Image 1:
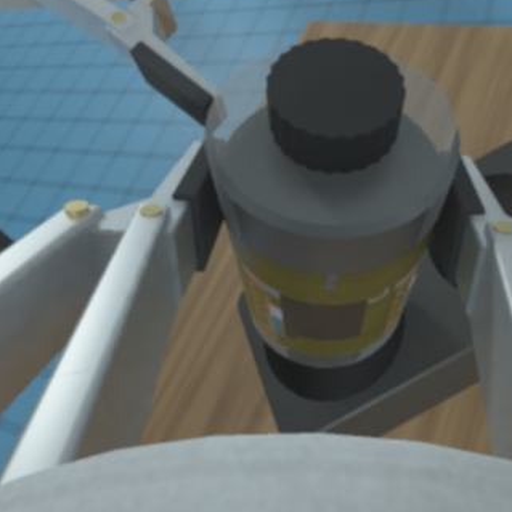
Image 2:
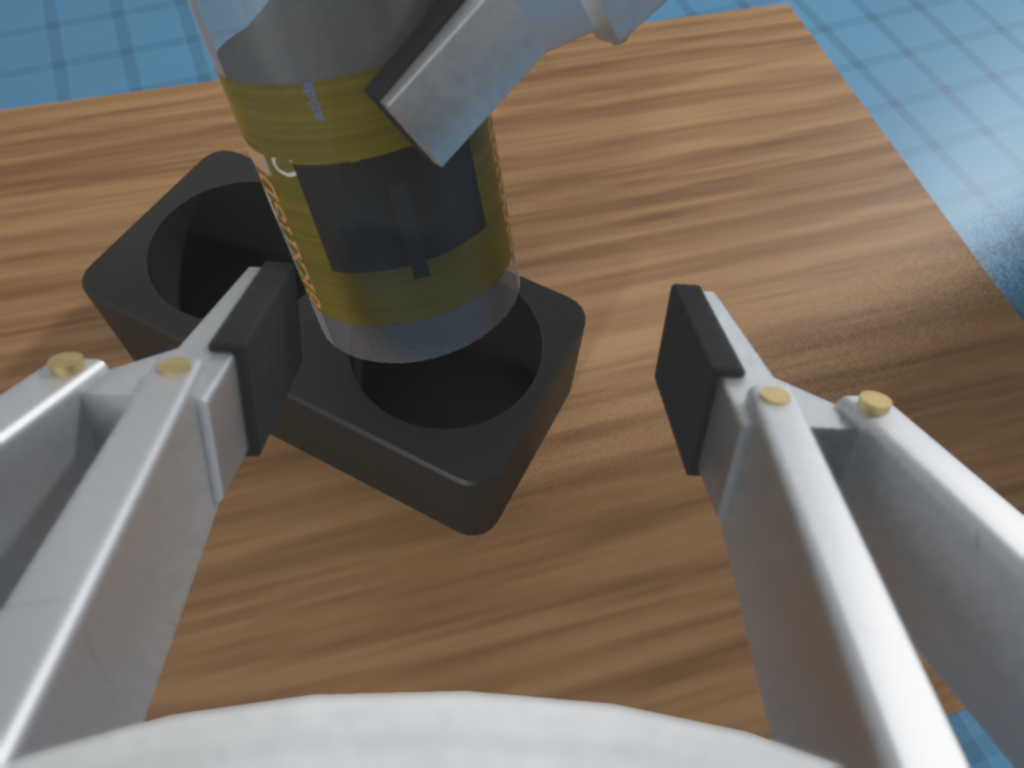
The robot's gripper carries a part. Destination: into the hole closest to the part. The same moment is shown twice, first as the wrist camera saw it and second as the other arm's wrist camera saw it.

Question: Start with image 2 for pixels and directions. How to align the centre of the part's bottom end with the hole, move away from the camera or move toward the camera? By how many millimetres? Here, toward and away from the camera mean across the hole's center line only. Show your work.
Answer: Image 2: leading end at [421, 299], hole at [446, 343]
Image 1: leading end at [326, 292], hole at [332, 325]
Let g be the gap along the axis, d the offset away from image 2's camera, and s the offset to the right in image 2
s ≈ -6.7 mm
In image 2 it looks 13.2 mm out along the axis: 0.55 g + 0.83 d + 0.02 s = 13.2
In image 1 it looks 11.2 mm out along the axis: 0.47 g - 0.83 d - 0.29 s = 11.2
Solving: g = 22.1 mm, d = 1.4 mm
Final answer: toward, 1.4 mm
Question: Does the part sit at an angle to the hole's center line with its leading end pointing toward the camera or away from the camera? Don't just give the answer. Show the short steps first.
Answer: Leading end at [421, 299]
50 mm back along its center line: [375, 142]
If it were straight, that would be at [409, 174]
The difference has a component of 43.0 px away from the camera
At about 2.88 px/mm, that's 43.0 / 2.88 = 14.9 mm
Its tail end leans asin(14.9 / 50) = 17° that way, so its leading end points toward the camera
Final answer: toward
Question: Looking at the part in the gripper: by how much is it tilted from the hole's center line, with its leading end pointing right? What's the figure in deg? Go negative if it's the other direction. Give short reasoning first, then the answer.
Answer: Leading end at [421, 299]
50 mm back along its center line: [375, 142]
If it were straight, that would be at [409, 174]
The difference has a component of 32.5 px left
At about 4.08 px/mm, that's 32.5 / 4.08 = 8.0 mm
Its tail end leans asin(8.0 / 50) = 9° that way, so its leading end points right
Final answer: 9
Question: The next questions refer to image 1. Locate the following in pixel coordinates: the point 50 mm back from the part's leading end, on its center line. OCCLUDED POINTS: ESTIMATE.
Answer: [329, 226]
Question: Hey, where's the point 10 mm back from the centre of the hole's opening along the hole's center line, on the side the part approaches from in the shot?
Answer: [324, 317]
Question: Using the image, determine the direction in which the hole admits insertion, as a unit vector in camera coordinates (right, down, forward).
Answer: [0.28, 0.52, 0.81]
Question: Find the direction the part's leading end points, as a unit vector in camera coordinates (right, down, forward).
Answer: [-0.06, 0.52, 0.85]
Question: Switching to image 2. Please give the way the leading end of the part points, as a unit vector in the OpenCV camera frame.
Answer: [0.15, 0.72, 0.68]
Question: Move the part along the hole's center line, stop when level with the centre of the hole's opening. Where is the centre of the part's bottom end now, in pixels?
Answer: [425, 340]
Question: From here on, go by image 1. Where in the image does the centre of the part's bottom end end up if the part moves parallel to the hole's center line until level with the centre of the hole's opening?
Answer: [342, 313]
